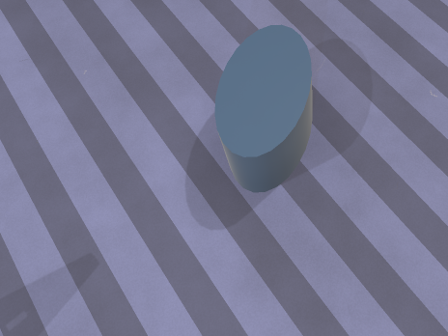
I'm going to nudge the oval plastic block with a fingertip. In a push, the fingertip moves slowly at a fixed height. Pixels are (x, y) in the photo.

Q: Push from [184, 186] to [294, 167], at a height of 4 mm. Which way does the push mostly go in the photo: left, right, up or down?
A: right

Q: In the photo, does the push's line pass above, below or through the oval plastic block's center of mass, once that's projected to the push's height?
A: Below it

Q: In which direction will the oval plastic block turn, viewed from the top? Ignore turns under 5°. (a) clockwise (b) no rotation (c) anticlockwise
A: c
